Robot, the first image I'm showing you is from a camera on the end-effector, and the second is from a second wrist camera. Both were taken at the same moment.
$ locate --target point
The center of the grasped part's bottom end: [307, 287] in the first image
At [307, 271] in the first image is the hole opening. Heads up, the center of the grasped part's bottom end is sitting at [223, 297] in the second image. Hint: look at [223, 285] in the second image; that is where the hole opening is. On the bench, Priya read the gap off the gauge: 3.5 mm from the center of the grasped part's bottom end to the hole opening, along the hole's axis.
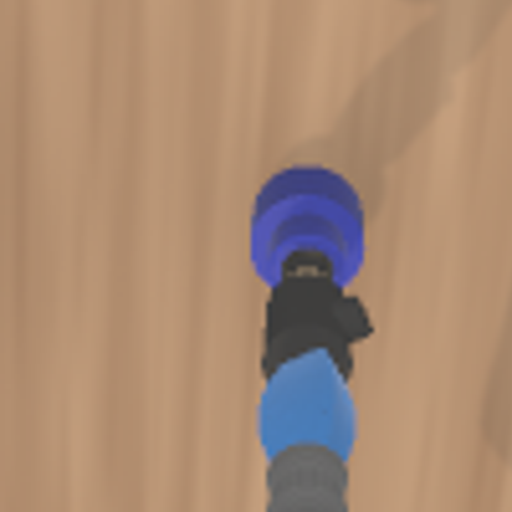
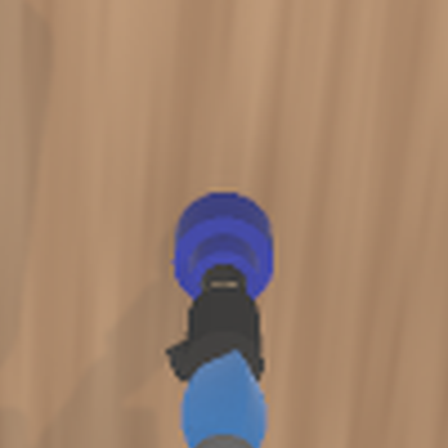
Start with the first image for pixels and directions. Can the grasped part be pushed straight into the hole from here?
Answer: Yes. It's lined up and straight, so guide it straight in.
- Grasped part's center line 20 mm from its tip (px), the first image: [307, 382]
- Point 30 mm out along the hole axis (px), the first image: [306, 417]
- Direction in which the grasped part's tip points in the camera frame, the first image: [0.00, -0.58, 0.81]
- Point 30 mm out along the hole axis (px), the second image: [224, 414]
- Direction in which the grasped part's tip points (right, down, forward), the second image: [0.00, -0.58, 0.81]
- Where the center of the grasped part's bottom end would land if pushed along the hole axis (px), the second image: [223, 284]
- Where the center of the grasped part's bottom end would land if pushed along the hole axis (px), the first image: [307, 272]
